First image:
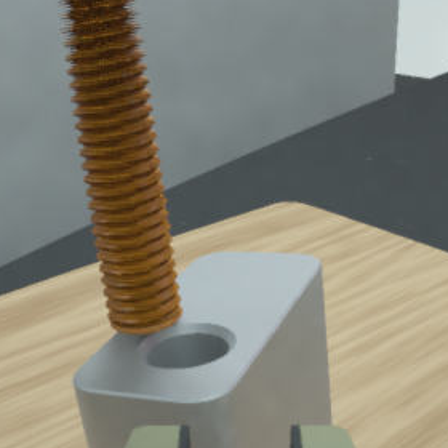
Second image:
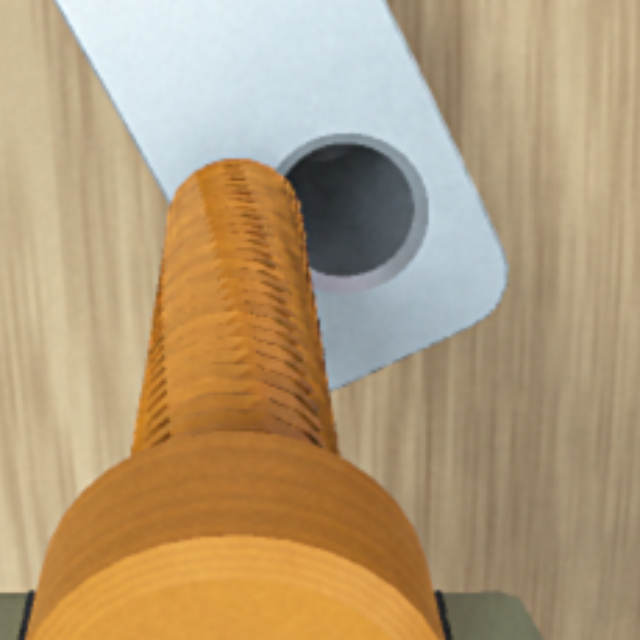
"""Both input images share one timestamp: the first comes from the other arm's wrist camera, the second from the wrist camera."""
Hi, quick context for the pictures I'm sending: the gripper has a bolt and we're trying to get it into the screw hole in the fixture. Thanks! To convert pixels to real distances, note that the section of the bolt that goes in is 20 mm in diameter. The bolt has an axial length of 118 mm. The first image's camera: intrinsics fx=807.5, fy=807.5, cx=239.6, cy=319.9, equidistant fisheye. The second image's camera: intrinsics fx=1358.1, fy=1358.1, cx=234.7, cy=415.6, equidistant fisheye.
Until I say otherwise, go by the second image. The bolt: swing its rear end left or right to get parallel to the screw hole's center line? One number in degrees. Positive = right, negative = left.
0
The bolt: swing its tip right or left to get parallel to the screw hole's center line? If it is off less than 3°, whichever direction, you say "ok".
ok
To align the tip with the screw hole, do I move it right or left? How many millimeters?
right, 16.2 mm
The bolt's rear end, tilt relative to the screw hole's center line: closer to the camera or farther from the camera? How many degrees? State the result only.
0°
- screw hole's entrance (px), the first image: (186, 344)
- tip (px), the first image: (146, 319)
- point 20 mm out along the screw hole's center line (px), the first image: (175, 270)
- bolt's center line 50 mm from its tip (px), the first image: (116, 132)
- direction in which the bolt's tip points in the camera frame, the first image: [0.11, 0.90, 0.42]
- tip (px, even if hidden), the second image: (235, 220)
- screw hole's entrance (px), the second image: (345, 214)
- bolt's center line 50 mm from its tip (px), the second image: (235, 354)
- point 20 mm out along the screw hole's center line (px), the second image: (356, 258)
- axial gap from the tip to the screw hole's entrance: 2.6 mm
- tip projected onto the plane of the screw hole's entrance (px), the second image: (235, 215)
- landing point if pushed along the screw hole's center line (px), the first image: (147, 328)
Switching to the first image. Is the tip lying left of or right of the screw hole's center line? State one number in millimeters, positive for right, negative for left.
-9.1
